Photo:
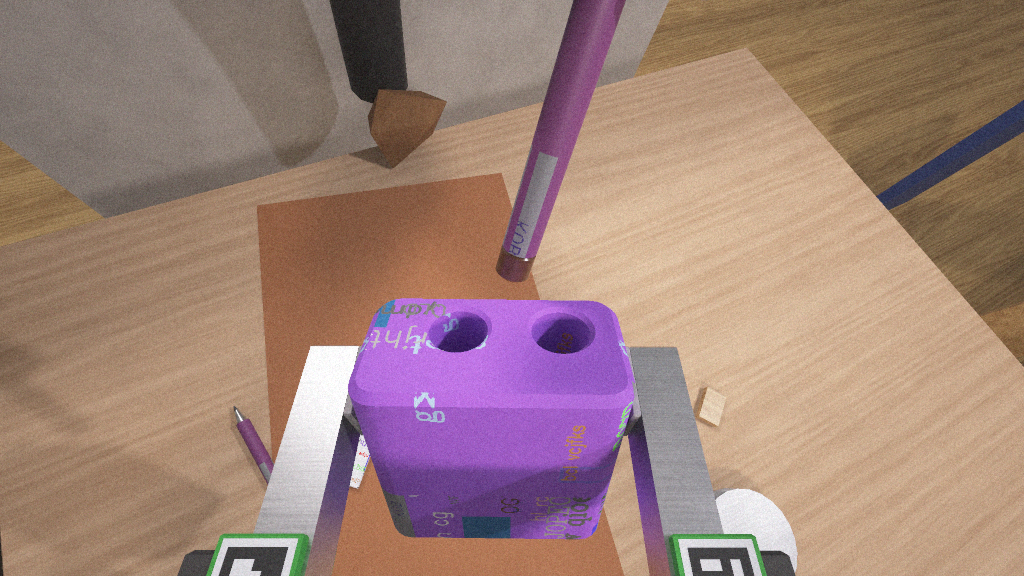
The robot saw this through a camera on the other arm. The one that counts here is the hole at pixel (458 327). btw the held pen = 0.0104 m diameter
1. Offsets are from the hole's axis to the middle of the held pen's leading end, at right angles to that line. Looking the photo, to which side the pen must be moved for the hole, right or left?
Left
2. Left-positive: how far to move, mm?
15.6 mm
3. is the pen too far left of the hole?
no
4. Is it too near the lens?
No
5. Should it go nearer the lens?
Yes
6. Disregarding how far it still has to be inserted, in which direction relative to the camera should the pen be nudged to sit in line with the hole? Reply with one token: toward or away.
toward
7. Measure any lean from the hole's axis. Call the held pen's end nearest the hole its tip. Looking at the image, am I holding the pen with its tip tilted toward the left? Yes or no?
Yes
